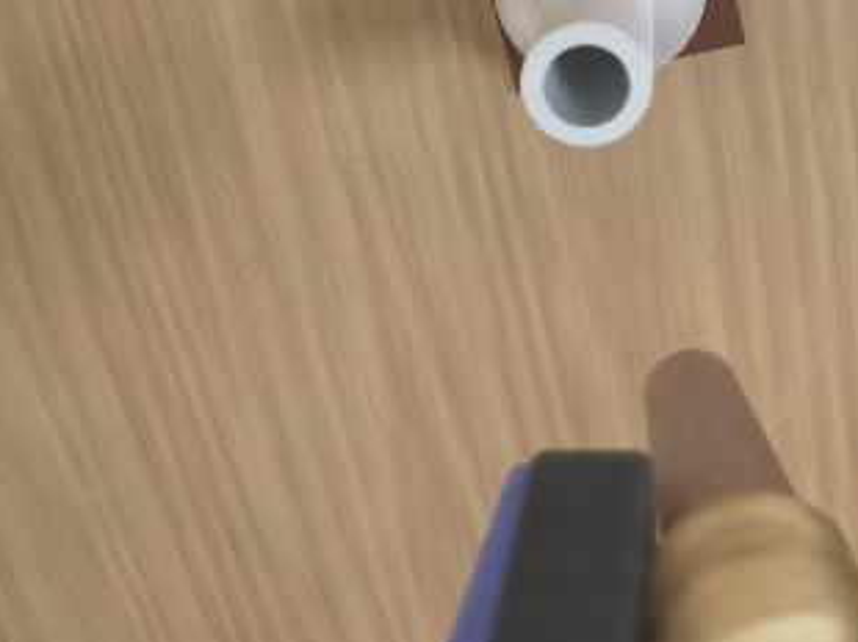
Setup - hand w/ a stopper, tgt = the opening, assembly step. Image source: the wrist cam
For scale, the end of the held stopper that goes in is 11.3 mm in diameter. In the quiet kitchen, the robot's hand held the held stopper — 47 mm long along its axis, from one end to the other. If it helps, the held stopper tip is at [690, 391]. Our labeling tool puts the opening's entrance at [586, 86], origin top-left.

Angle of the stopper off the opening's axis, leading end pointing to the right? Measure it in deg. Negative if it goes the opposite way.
-6
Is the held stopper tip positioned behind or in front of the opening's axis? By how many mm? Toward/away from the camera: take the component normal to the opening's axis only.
behind, 4.2 mm
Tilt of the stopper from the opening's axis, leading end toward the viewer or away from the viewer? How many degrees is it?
away, 1°
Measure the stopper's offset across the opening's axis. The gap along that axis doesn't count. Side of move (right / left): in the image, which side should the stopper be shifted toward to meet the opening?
Left
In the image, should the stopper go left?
Yes
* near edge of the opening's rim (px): [587, 44]
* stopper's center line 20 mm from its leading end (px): [725, 508]
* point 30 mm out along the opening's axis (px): [577, 161]
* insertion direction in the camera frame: [-0.07, -0.54, 0.84]
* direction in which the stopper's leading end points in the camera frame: [-0.18, -0.54, 0.83]
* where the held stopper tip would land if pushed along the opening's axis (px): [676, 118]
